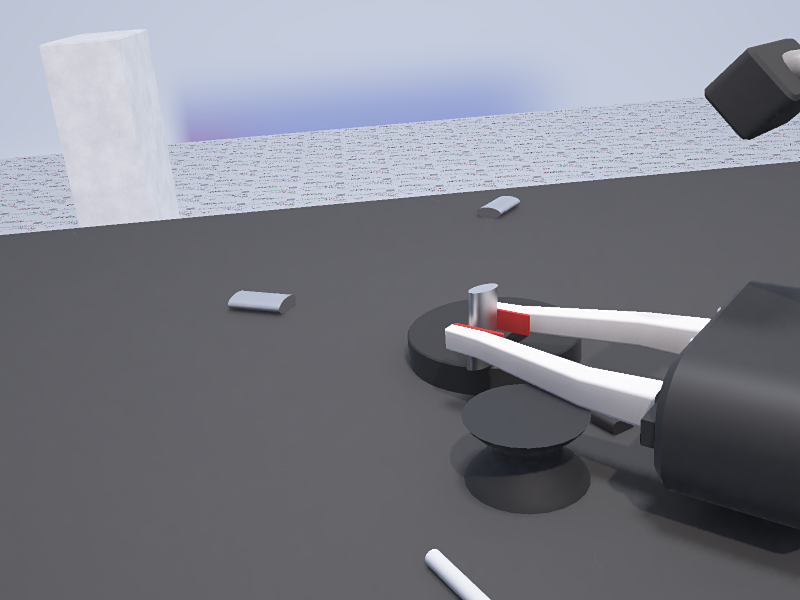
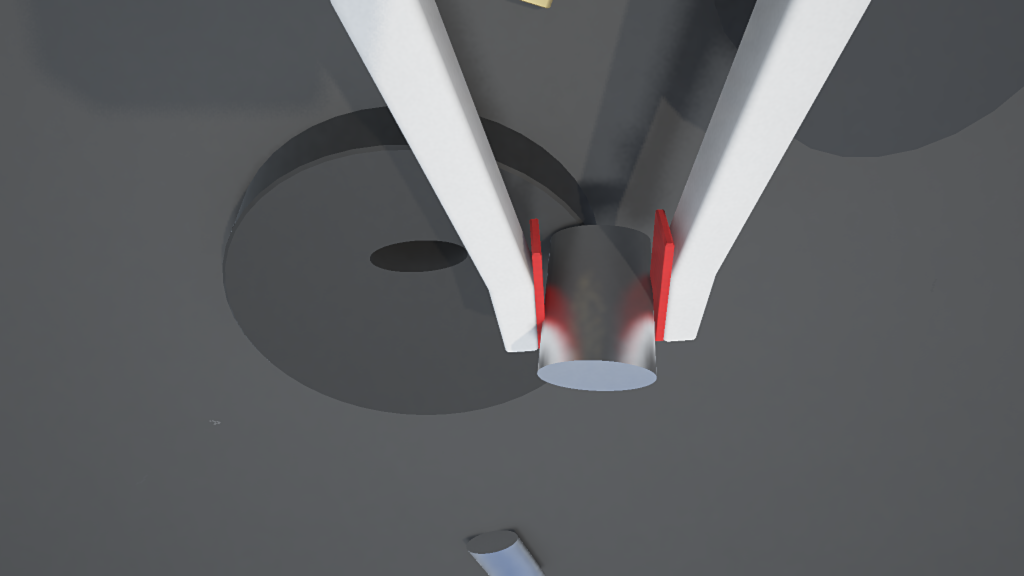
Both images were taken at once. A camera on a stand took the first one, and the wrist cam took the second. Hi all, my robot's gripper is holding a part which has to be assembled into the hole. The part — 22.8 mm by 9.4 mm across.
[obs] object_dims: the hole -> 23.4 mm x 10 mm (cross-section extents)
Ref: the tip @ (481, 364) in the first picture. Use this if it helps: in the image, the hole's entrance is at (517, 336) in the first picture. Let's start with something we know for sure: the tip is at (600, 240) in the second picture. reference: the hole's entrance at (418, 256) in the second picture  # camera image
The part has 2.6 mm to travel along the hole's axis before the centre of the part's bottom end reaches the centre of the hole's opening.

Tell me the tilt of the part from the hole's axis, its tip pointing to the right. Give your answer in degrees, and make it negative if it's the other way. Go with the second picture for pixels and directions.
+8
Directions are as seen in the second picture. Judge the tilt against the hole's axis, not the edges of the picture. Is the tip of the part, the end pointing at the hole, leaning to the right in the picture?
Yes
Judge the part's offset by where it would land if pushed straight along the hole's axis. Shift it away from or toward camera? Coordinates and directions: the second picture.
Away
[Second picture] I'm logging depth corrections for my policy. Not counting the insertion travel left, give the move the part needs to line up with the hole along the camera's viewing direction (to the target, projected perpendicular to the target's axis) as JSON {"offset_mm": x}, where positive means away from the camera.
{"offset_mm": 5.1}
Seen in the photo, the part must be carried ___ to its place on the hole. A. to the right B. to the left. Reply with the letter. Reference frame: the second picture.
B
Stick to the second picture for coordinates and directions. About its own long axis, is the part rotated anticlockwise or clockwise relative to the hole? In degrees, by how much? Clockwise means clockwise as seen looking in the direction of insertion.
0°
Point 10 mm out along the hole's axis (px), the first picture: (517, 319)
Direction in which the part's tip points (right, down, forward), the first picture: [0.00, 0.96, 0.26]
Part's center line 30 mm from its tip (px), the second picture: (597, 340)
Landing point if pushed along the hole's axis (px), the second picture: (598, 233)
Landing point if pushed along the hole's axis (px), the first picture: (481, 368)
